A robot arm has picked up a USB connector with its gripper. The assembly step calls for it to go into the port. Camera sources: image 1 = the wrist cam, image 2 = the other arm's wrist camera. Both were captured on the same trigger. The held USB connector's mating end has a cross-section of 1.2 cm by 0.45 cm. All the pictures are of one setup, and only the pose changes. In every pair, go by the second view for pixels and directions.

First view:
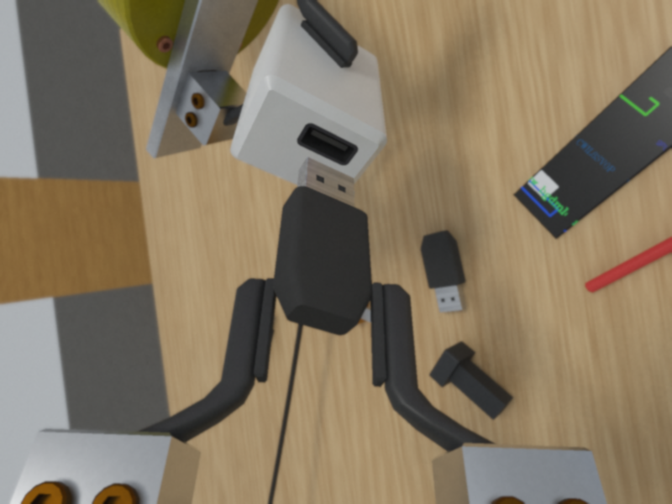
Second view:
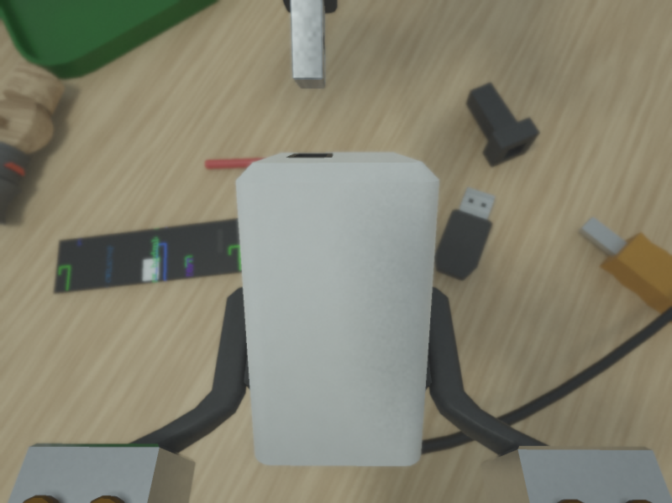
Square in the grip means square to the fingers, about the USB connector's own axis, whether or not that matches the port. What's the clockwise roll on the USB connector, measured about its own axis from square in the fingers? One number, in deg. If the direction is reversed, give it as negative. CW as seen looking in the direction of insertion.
27.5
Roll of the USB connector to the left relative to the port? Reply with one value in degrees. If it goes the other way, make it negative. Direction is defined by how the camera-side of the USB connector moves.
0.0
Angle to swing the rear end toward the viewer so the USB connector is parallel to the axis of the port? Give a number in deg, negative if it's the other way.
0.4
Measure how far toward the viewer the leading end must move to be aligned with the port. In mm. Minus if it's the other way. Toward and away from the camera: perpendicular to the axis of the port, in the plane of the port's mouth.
0.0
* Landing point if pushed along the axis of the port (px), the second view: [311, 155]

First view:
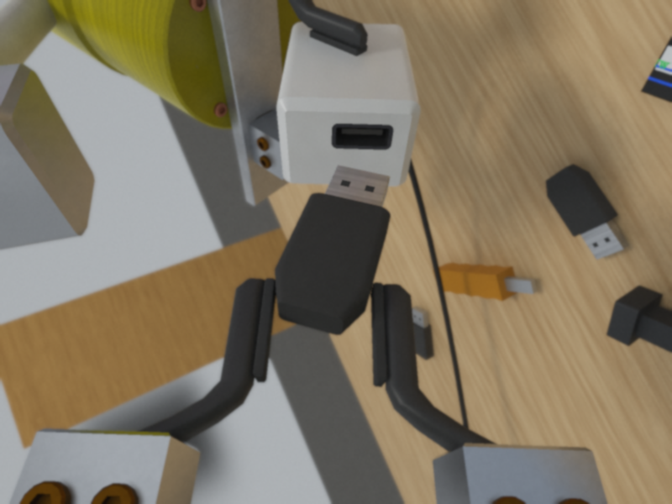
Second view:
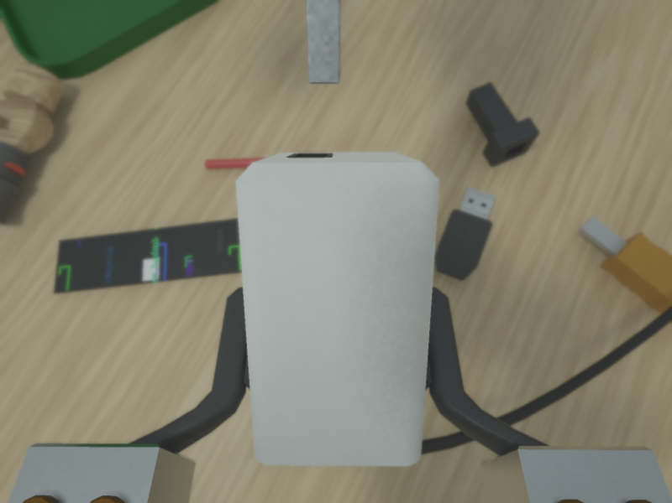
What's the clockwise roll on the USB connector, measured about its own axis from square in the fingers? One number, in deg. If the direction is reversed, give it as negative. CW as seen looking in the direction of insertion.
0.0
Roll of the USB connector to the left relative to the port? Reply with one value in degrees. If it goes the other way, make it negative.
1.2
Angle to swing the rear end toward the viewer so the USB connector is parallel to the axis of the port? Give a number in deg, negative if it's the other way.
-15.0
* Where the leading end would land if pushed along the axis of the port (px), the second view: [326, 155]

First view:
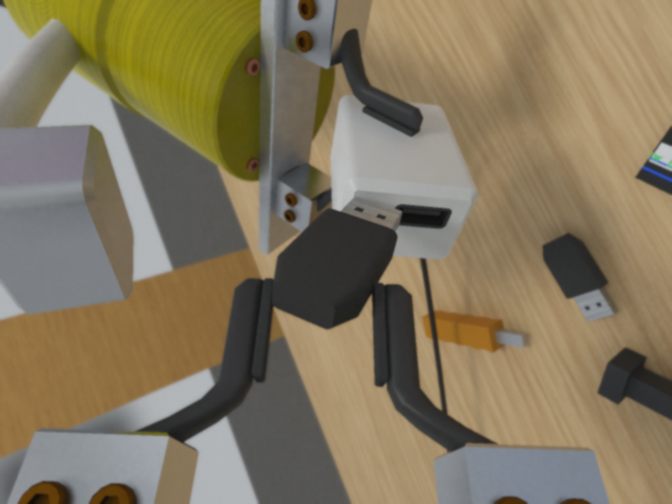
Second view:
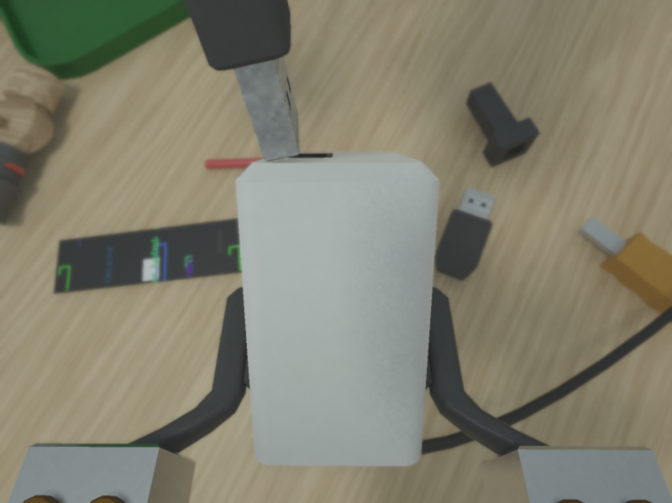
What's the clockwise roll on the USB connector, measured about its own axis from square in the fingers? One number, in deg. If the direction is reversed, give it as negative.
5.5
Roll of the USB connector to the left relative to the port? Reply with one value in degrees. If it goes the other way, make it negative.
-2.6
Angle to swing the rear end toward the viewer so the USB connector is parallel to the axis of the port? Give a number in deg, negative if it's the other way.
-26.4
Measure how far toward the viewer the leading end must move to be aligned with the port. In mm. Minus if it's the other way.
-12.1
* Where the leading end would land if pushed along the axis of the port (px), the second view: [283, 160]

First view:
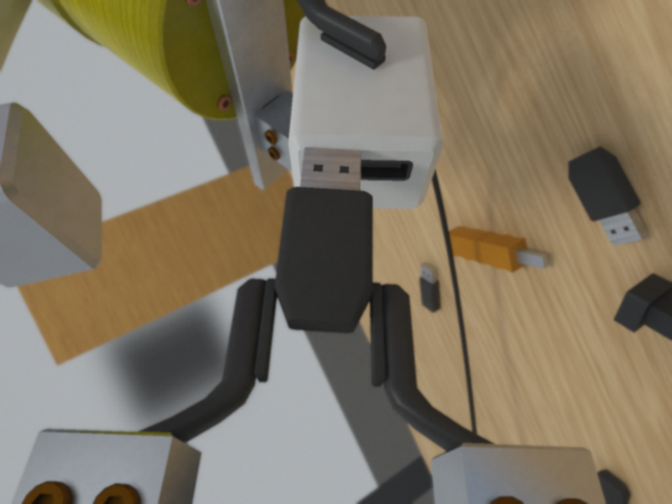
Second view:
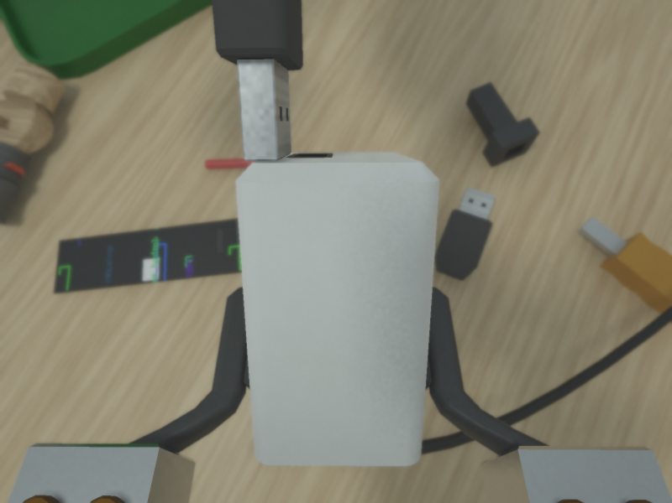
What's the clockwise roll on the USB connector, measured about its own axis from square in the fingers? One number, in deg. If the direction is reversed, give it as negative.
0.0
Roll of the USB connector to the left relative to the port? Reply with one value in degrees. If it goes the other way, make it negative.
2.0
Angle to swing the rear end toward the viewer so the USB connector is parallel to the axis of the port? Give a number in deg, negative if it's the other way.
-1.5
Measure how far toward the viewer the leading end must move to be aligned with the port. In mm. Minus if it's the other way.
-10.0
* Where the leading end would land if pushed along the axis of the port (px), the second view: [270, 159]

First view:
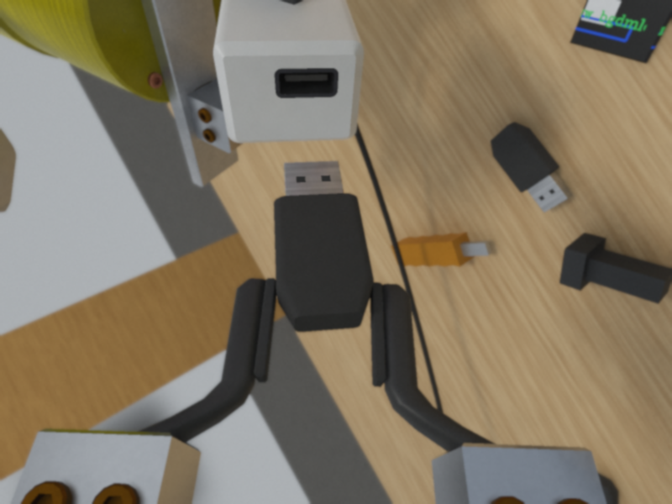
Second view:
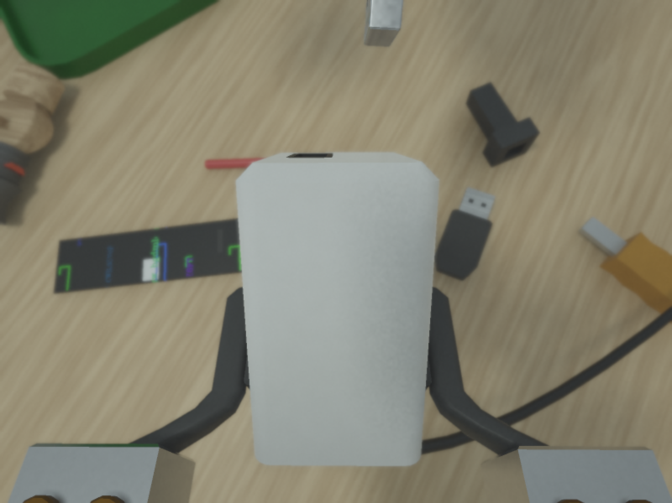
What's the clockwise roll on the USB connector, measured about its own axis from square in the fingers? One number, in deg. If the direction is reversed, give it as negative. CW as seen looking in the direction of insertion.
0.4
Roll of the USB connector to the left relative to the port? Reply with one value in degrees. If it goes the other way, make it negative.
0.0
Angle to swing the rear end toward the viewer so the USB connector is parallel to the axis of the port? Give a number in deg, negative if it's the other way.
-0.2
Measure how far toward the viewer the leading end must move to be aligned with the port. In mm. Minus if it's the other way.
-0.2
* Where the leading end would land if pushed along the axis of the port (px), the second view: [377, 155]

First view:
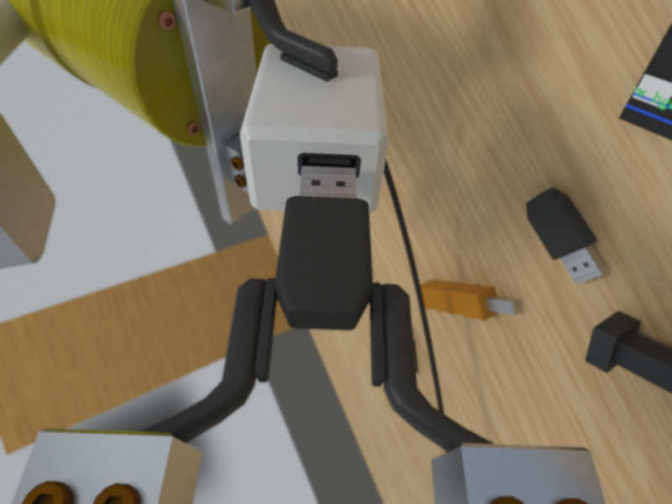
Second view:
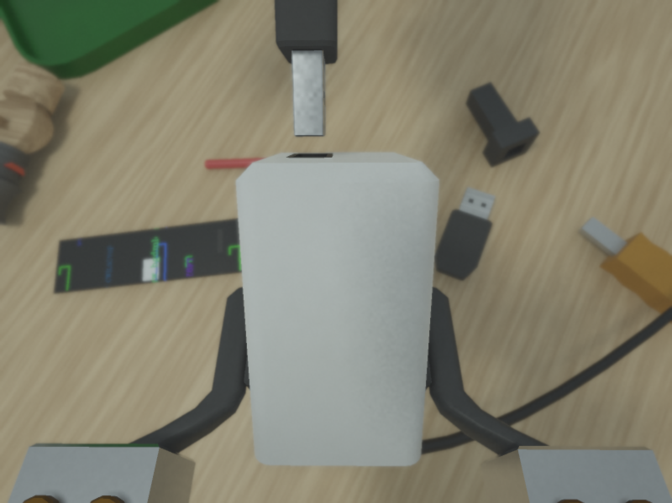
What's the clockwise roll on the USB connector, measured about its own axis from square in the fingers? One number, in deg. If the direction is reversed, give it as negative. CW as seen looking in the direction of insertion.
0.0
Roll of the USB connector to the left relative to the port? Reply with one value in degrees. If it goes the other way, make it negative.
0.0
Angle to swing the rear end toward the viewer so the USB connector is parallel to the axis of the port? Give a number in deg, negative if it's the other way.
0.0
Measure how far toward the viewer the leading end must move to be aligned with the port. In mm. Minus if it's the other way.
0.0
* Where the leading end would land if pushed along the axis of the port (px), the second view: [311, 155]
